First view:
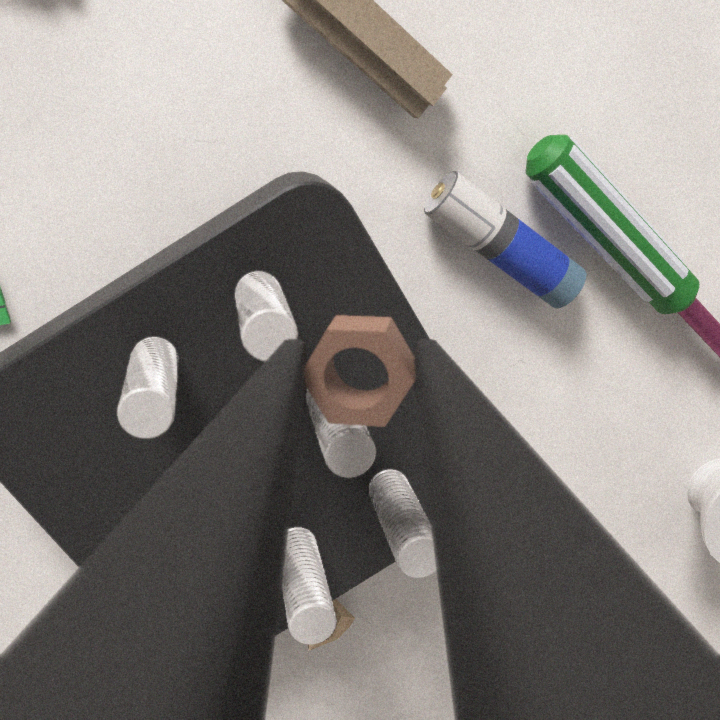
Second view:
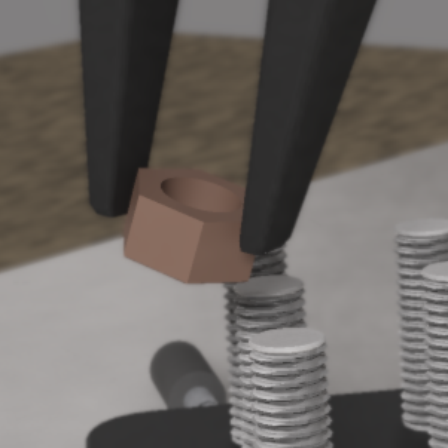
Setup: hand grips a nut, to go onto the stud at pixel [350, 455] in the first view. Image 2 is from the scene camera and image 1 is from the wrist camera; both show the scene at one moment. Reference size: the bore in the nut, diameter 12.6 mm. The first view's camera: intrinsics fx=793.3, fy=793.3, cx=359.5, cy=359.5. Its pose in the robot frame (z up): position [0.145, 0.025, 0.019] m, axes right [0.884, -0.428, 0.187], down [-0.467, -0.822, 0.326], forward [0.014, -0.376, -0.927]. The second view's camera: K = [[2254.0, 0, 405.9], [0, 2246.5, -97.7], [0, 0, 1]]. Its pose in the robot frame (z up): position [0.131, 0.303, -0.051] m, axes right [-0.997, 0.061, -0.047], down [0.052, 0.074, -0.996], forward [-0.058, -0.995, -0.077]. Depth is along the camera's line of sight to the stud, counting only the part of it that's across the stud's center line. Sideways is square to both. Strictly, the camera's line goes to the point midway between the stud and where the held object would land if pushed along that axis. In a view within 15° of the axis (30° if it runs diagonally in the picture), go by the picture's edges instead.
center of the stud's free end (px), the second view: (268, 283)
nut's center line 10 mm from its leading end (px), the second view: (200, 195)
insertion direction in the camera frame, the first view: [-0.19, -0.33, 0.93]
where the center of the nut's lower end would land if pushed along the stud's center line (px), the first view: (354, 345)
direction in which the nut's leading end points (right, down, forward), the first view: [0.15, -0.32, 0.93]
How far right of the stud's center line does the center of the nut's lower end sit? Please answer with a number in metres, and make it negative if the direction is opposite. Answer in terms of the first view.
0.0112
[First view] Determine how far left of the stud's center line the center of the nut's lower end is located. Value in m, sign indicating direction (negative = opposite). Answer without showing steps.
-0.0112
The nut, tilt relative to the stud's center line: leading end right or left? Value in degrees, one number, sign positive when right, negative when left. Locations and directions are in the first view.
18
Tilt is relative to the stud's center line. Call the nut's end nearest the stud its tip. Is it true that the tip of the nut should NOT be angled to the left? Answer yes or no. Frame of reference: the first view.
no
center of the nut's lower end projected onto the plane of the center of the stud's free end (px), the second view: (188, 325)
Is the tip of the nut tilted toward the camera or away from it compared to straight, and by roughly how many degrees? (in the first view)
Away from the camera, 8°
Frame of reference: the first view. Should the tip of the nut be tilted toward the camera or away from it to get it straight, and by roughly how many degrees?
Toward the camera, 8°
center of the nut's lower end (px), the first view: (364, 361)
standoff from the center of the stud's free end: 0.0108 m
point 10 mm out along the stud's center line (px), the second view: (265, 223)
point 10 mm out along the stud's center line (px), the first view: (359, 475)
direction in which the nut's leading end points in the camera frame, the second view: [-0.26, 0.94, 0.20]
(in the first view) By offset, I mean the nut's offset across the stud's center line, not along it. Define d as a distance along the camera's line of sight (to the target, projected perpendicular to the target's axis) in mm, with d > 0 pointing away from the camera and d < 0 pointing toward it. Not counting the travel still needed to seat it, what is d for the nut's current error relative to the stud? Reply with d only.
-23.8
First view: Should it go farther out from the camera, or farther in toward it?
Farther out from the camera, 23.8 mm.
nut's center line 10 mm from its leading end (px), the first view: (356, 378)
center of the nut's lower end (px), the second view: (184, 255)
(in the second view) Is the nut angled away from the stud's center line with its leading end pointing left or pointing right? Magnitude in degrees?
left, 17°
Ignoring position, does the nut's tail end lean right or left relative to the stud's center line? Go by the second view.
right
